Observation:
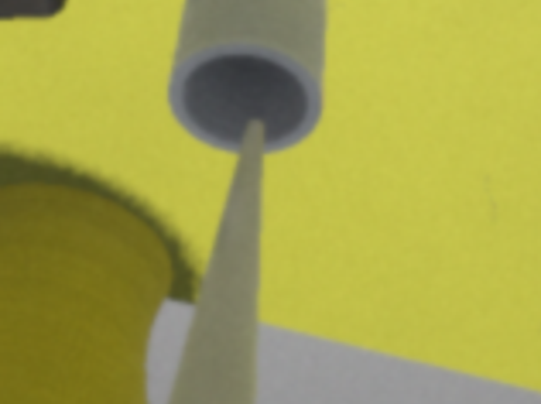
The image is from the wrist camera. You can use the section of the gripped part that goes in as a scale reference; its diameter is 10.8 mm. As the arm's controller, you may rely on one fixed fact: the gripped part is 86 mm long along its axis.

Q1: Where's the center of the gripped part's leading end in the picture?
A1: (255, 125)

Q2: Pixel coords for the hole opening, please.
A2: (244, 101)

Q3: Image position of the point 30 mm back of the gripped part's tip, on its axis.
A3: (221, 343)

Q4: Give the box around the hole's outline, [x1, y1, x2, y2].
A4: [181, 54, 308, 144]

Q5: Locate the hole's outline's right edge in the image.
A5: (307, 109)

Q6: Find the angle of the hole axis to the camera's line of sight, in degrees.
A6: 46°

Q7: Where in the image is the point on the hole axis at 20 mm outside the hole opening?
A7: (229, 227)

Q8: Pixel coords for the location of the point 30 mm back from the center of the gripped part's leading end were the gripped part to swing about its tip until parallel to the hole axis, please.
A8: (234, 334)

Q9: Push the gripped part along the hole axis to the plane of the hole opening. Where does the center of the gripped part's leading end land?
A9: (257, 111)

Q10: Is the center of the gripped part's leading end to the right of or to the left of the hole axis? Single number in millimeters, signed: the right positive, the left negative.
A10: 1.8

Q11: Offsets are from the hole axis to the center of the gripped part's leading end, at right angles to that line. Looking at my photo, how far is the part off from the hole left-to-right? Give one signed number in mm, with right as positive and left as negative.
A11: +1.8 mm

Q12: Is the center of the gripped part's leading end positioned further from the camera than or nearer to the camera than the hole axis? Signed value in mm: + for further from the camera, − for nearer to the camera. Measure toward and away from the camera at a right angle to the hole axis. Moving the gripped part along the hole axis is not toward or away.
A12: 1.6

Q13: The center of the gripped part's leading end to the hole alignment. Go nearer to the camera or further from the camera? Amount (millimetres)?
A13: Nearer, 1.6 mm

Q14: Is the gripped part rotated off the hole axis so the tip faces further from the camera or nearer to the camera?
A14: Nearer

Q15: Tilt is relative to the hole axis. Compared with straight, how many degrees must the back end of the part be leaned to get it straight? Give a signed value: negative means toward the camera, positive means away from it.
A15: -4°

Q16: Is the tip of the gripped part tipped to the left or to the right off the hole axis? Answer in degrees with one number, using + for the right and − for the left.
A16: 2

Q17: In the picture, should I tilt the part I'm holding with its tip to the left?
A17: Yes
